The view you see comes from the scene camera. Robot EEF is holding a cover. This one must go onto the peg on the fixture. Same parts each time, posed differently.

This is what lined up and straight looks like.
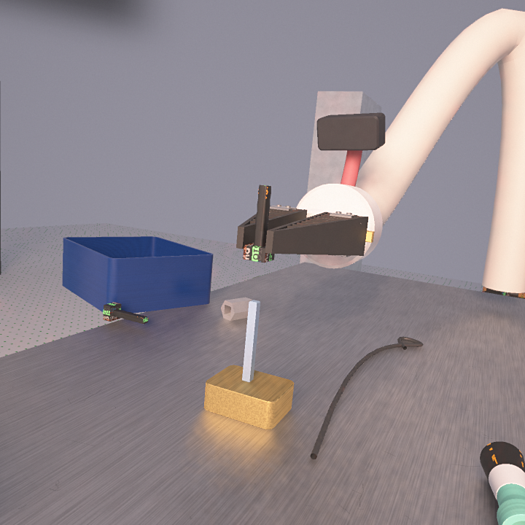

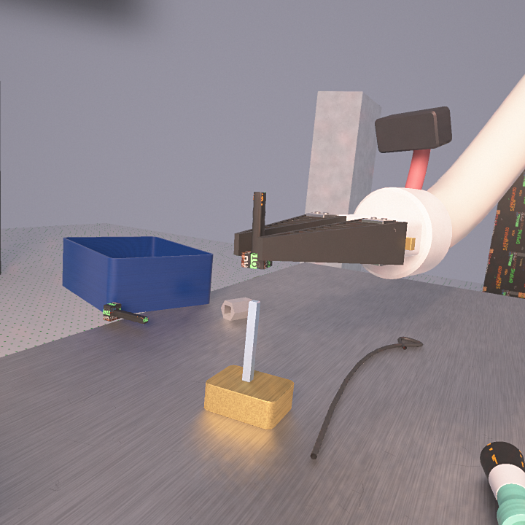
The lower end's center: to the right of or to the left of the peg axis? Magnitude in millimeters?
left, 0.6 mm

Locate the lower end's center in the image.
[256, 266]

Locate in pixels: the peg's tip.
[254, 301]

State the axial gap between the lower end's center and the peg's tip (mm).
21.6 mm

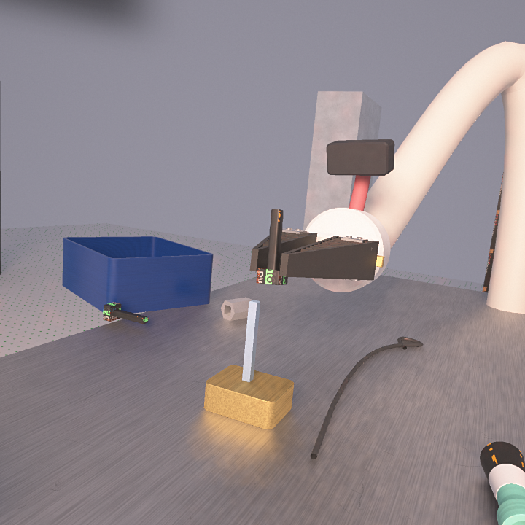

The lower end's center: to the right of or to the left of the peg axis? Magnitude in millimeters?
right, 9.2 mm

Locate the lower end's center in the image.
[271, 283]

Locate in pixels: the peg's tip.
[254, 301]

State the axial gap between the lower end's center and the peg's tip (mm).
12.7 mm

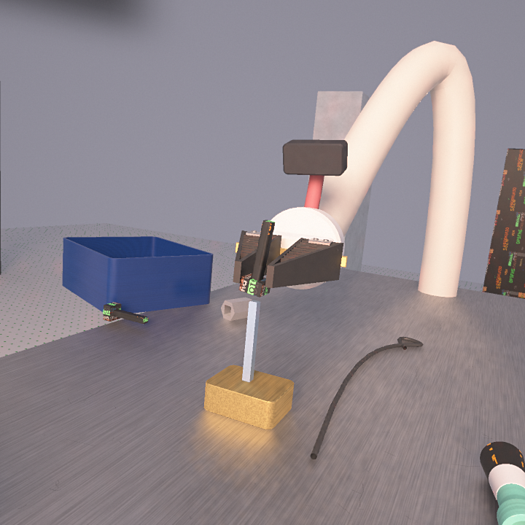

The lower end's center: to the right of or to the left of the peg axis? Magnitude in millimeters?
left, 0.9 mm

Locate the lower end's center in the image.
[254, 291]

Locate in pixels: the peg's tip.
[254, 301]

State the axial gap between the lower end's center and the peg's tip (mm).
5.6 mm

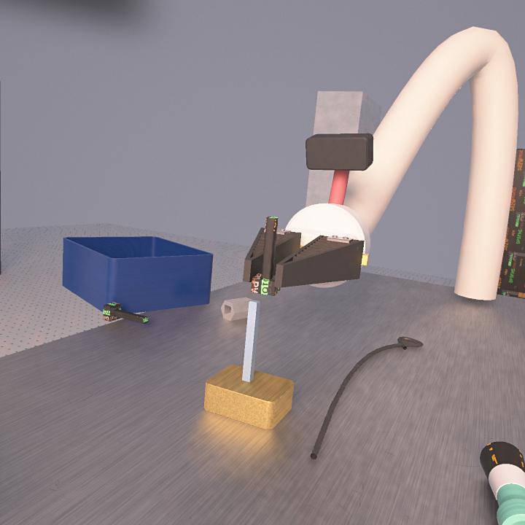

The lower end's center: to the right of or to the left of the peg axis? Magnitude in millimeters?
right, 6.0 mm

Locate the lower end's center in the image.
[265, 291]

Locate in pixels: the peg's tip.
[254, 301]

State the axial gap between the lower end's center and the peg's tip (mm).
8.1 mm

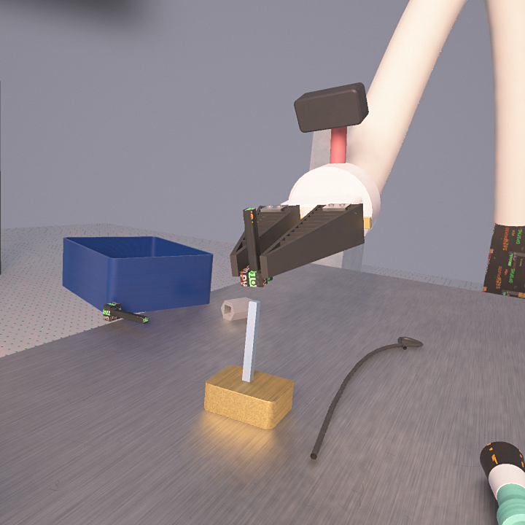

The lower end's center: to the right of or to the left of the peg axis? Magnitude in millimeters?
right, 0.4 mm

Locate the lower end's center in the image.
[257, 282]

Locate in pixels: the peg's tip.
[254, 301]

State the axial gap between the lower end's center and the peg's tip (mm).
12.9 mm

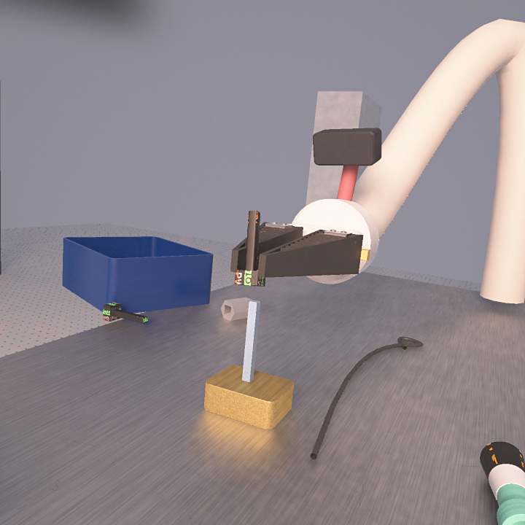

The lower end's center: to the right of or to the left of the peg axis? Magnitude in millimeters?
left, 3.7 mm

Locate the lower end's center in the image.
[249, 285]

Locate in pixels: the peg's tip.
[254, 301]

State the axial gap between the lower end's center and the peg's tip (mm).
10.9 mm

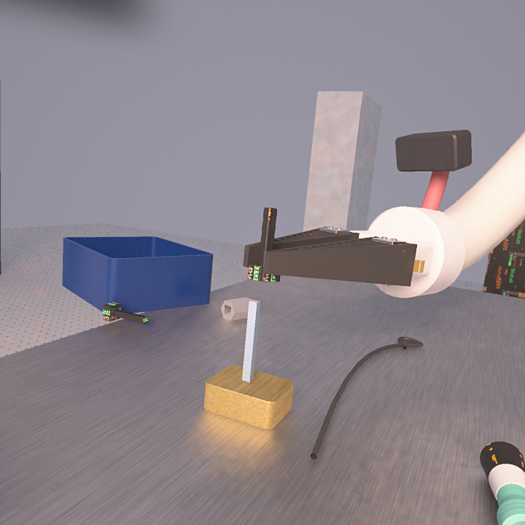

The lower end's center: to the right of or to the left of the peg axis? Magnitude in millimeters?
right, 4.1 mm

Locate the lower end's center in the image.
[263, 280]

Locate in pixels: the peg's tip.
[254, 301]

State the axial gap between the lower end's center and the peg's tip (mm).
12.8 mm
